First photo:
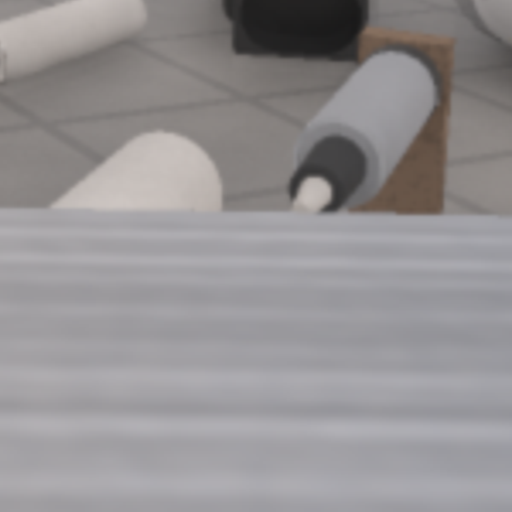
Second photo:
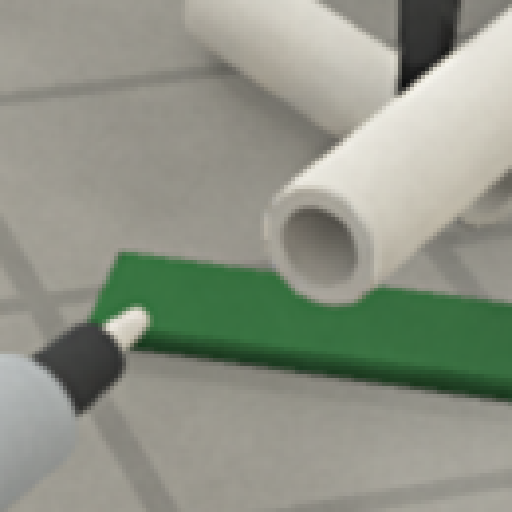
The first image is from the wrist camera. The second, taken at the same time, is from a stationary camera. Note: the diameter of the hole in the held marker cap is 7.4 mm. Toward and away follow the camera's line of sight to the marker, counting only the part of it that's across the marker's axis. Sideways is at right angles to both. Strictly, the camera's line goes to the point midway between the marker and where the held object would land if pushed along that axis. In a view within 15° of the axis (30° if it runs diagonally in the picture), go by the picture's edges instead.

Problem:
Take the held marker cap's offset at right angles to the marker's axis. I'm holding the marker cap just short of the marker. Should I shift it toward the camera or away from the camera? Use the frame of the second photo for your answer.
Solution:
I should shift it away from the camera.
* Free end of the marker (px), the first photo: x=300, y=212
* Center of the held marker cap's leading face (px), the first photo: x=166, y=188
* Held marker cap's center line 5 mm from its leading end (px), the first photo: x=149, y=204
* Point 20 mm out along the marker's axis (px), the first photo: x=244, y=283
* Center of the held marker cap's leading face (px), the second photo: x=319, y=246
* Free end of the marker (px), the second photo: x=138, y=319
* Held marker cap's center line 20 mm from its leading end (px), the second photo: x=432, y=152
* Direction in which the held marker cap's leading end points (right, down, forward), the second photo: [-0.53, 0.47, -0.71]
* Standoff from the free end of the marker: 12.1 mm
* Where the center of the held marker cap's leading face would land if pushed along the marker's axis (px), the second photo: x=245, y=308
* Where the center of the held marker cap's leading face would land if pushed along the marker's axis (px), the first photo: x=204, y=152
